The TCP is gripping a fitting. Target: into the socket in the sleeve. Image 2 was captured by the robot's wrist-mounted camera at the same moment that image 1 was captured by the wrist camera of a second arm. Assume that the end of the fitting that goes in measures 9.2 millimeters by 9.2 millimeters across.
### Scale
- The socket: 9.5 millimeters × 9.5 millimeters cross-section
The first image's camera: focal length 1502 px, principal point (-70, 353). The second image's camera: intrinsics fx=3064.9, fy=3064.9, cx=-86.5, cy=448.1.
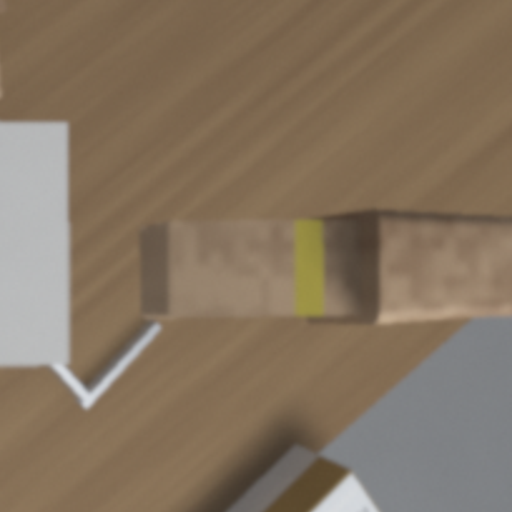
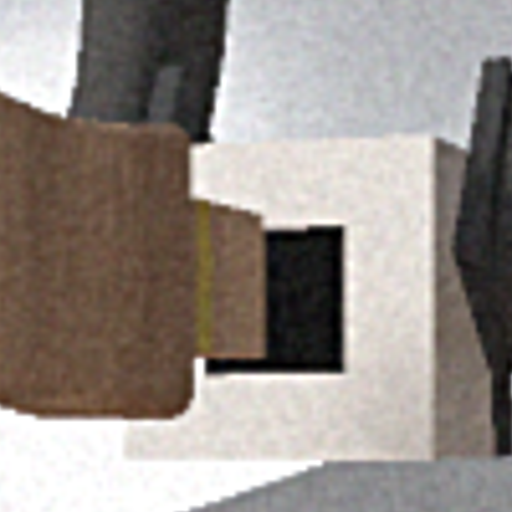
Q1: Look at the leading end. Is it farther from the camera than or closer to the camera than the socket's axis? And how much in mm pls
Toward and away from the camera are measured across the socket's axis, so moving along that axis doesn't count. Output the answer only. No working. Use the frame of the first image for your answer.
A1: closer, 0.5 mm
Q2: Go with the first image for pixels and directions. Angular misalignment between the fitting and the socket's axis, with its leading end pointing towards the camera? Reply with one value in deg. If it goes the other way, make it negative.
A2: 0
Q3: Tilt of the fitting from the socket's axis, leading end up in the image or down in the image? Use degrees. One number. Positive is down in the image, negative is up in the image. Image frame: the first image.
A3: 0
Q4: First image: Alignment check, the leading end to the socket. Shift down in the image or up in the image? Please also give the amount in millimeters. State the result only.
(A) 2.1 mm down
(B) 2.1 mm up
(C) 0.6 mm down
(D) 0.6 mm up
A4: B
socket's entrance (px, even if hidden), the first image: (39, 249)
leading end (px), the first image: (153, 270)
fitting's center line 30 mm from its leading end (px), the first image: (440, 268)
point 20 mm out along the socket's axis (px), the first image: (237, 248)
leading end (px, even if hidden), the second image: (196, 287)
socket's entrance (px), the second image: (274, 301)
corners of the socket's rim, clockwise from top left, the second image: (206, 233), (342, 228), (343, 370), (207, 371)
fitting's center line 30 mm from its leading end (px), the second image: (43, 264)
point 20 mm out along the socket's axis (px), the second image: (189, 288)
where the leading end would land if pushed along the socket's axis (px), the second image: (243, 294)
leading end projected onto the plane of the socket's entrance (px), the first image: (41, 271)
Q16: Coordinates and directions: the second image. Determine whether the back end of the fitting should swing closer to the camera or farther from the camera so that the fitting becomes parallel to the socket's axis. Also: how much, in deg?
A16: 0 degrees
